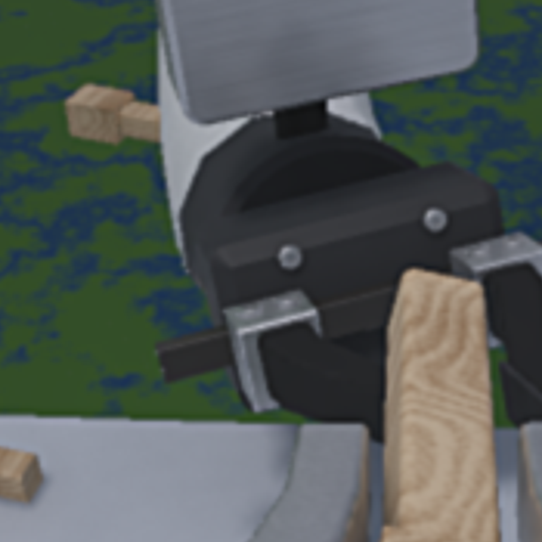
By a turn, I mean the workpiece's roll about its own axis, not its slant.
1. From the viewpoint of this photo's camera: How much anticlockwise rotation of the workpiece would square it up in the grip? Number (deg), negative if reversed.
14
